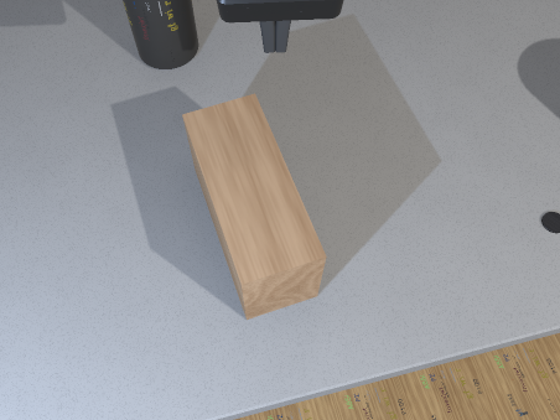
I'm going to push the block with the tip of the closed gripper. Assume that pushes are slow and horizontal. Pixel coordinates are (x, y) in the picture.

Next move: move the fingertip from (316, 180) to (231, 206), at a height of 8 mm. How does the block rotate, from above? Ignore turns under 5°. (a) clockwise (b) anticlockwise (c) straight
b

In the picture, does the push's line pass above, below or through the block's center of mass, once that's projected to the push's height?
Above it

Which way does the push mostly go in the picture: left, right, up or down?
left
